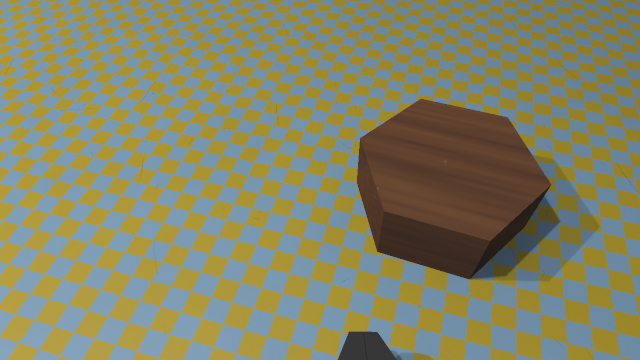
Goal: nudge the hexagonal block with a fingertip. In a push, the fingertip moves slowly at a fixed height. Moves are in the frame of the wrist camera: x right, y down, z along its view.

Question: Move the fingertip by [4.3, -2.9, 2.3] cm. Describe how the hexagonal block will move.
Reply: It slides, and turns counterclockwise by about 15° (seen from above).
